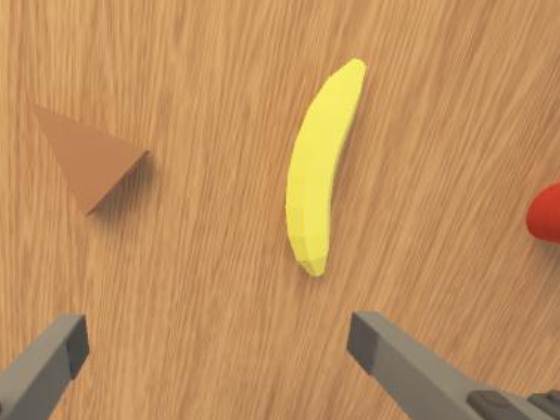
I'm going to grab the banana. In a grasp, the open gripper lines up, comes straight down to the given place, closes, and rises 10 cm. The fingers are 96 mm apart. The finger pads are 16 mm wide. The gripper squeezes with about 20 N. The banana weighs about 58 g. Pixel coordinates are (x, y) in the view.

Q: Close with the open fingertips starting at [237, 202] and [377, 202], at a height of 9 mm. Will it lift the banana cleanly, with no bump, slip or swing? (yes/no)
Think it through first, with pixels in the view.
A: Way in: clear.
The fingers overlap it by 17 mm from their tips.
Width at the pads: 30 mm
Once gripped, the pads press on it head-on.
Weight: about 58 g
Center of mass: [317, 177], 17 mm horizontally from the middle of where it's gripped
The pads can hold that.
Answer: yes
